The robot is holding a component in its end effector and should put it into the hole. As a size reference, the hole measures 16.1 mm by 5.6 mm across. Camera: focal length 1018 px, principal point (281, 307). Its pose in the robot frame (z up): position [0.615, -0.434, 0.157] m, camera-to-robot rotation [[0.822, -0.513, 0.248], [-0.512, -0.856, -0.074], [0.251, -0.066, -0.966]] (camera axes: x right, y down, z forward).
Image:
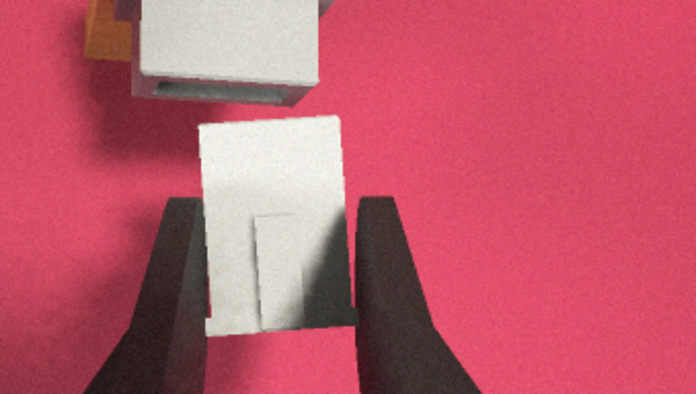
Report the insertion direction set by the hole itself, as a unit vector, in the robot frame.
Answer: [0.52, 0.85, 0.00]
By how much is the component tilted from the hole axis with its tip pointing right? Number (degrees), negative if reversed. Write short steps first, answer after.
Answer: Tip at (268, 123)
20 mm back along its center line: (281, 300)
If it were straight, that would be at (269, 300)
The difference has a component of 12.1 px right
At about 8.95 px/mm, that's 12.1 / 8.95 = 1.4 mm
Its rear end leans asin(1.4 / 20) = 4° that way, so its tip points left
=> -4
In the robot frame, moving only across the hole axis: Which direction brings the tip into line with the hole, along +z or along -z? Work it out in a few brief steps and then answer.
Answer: Move right ≈ -5.3 mm, along [0.83, -0.51, 0.22]
Move farther from the camera ≈ 8.3 mm, along [0.18, -0.11, -0.98]
z: -5.3 × 0.22 + 8.3 × -0.98 = -9.3 mm
=> -z
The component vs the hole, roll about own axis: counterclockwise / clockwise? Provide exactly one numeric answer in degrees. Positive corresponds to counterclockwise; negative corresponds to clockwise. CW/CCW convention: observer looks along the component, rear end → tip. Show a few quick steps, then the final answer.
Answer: Across its tip, its midline runs from (199, 128) to (337, 118)
Matched to the hole, that would run from (200, 124) to (334, 122)
So it's rolled about 13° counterclockwise
=> 13
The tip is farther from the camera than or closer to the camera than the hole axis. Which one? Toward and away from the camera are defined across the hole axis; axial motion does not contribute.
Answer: Closer
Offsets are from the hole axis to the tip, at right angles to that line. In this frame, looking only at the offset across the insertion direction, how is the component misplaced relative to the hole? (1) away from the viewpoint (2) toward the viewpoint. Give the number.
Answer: 2
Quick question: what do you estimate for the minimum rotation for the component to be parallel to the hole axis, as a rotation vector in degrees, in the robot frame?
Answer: [-2, 1, -4]
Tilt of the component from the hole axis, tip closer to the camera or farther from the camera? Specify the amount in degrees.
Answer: Closer, 3 degrees
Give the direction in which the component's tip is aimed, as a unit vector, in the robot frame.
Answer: [0.46, 0.89, 0.04]
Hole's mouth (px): (222, 92)
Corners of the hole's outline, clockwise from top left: (159, 80), (293, 90), (281, 102), (153, 93)
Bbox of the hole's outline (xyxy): [153, 80, 293, 102]
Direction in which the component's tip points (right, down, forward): [-0.07, -1.00, 0.01]
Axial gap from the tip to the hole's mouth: 5.9 mm
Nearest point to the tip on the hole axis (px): (223, 140)
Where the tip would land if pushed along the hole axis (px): (268, 71)
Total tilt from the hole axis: 5 degrees
